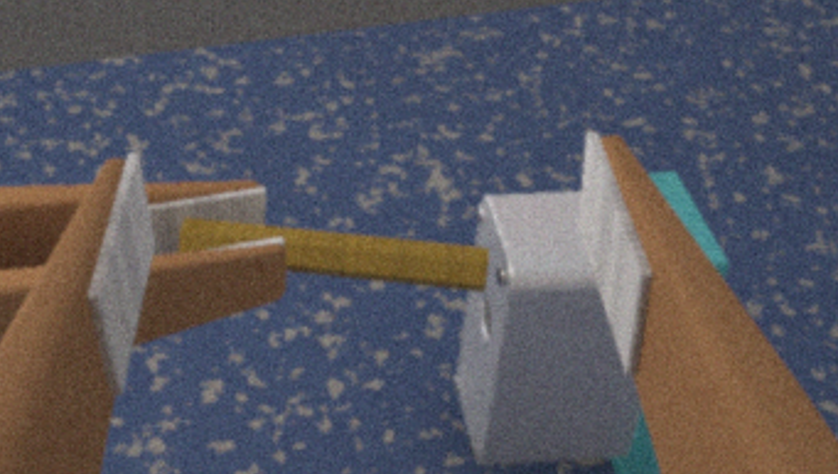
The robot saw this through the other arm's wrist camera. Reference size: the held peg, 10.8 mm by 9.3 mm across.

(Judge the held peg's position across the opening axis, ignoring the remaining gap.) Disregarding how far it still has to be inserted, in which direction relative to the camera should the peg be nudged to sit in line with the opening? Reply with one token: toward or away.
away
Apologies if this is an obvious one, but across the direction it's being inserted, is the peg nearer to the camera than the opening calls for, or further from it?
nearer
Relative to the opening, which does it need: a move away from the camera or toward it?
away
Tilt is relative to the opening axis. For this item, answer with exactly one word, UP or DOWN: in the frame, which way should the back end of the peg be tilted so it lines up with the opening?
DOWN
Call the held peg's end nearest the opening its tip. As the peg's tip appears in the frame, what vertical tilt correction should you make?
Tip tilted up
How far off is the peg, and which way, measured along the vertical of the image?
11 mm toward the top
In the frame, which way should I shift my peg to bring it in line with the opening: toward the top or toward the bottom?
bottom
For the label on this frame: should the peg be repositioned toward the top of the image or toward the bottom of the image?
Bottom
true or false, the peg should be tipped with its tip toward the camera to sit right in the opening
false
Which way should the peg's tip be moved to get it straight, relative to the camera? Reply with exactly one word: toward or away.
away
